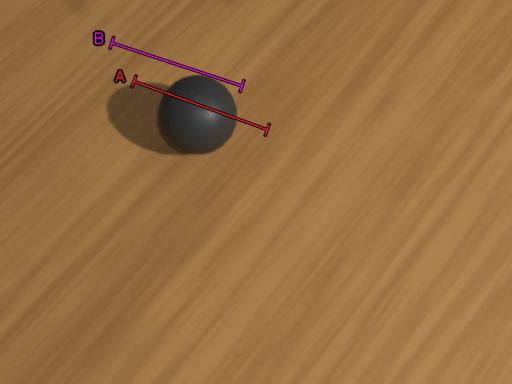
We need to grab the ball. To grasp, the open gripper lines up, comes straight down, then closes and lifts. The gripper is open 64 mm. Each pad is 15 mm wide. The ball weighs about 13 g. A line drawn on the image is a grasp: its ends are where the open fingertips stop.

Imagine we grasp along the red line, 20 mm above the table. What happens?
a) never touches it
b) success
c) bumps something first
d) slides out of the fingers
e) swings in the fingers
b
